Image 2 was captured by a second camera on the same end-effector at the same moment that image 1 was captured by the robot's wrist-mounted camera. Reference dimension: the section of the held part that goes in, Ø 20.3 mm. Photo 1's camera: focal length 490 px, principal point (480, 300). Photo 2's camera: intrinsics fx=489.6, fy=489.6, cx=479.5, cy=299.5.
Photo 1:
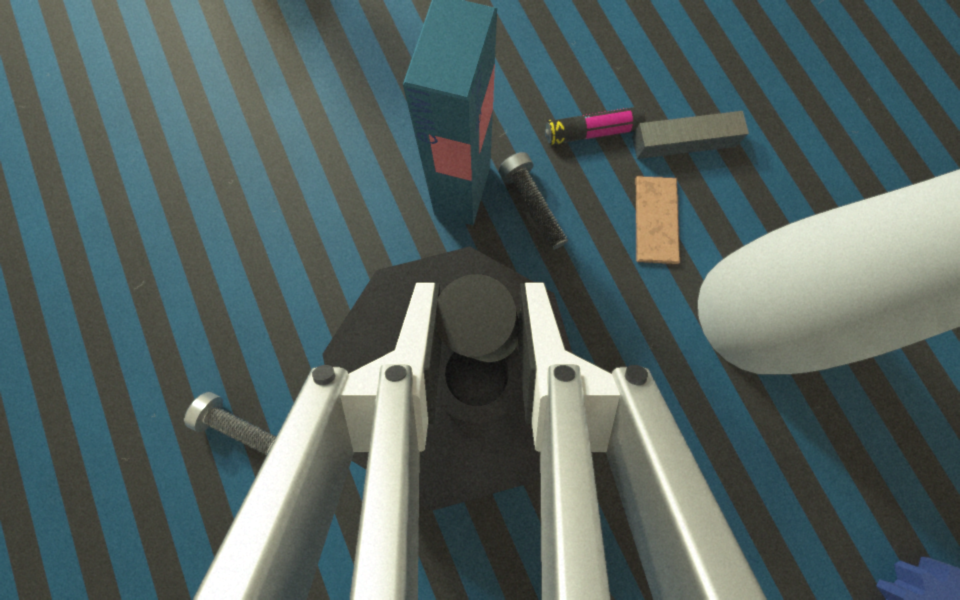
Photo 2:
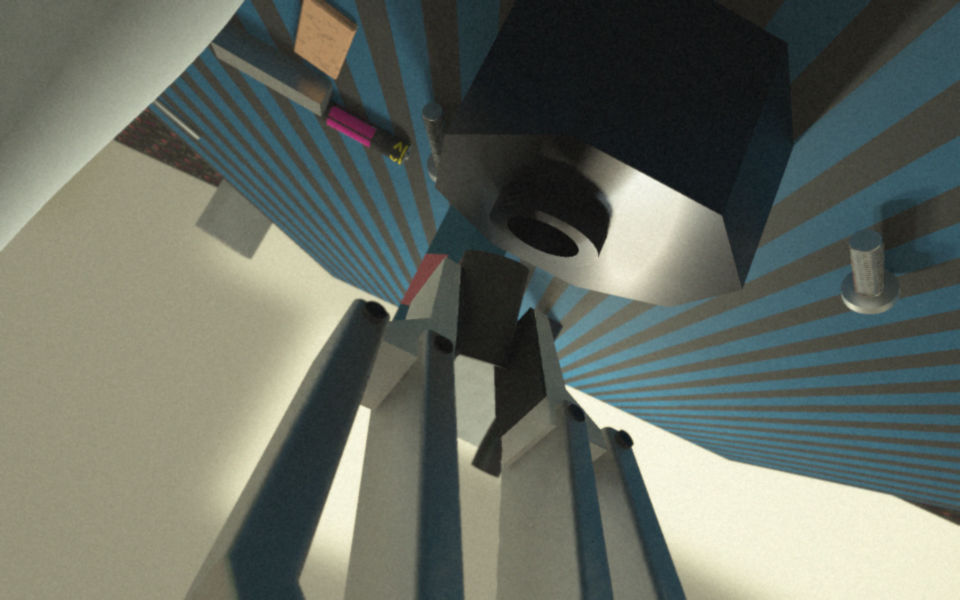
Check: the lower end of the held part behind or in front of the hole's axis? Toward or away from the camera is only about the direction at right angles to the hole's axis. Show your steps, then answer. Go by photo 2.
Leading end at (496, 262), hole at (542, 237)
Gap along the axis ≈ 8.4 mm
Pushed straight in, it lands at (508, 236)
Its miss has a component of 13.0 px away from the viewer
Scale that way ≈ 1.27 px/mm
Offset = 13.0 / 1.27 = 10.2 mm
So: Behind
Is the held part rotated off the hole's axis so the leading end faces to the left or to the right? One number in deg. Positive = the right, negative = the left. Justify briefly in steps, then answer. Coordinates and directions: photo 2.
Leading end at (496, 262)
20 mm back along its center line: (476, 330)
If it were straight, that would be at (466, 325)
The difference has a component of 11.0 px to the right
At about 3.63 px/mm, that's 11.0 / 3.63 = 3.0 mm
Its tail end leans asin(3.0 / 20) = 9° that way, so its leading end points to the left
So: -9
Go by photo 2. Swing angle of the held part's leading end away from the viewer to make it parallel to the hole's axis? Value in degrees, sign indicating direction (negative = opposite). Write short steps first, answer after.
Leading end at (496, 262)
20 mm back along its center line: (476, 330)
If it were straight, that would be at (466, 325)
The difference has a component of 0.7 px away from the viewer
At about 0.51 px/mm, that's 0.7 / 0.51 = 1.4 mm
Its tail end leans asin(1.4 / 20) = 4° that way, so its leading end points toward the viewer
So: 4
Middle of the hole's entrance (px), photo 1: (476, 373)
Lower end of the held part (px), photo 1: (489, 330)
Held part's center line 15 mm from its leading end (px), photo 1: (482, 322)
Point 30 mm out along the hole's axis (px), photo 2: (495, 340)
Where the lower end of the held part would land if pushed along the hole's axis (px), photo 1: (489, 334)
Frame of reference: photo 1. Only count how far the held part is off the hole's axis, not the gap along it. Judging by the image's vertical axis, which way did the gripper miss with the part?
Up
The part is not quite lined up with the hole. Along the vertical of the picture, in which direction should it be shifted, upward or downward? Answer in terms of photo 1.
Downward
